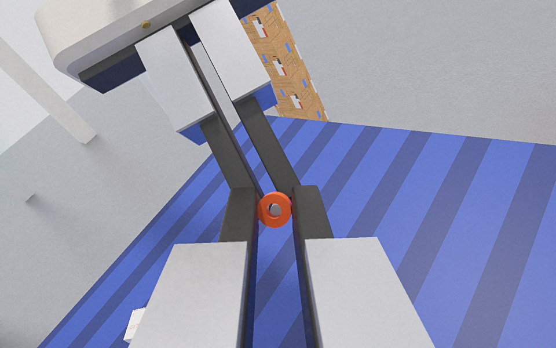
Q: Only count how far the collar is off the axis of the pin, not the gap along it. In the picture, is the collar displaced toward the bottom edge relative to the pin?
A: No
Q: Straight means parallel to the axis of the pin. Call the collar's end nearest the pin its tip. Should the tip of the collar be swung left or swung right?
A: It should be swung left.
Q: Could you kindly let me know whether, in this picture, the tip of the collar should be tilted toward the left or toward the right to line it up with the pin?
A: The tip should be tilted toward the left.
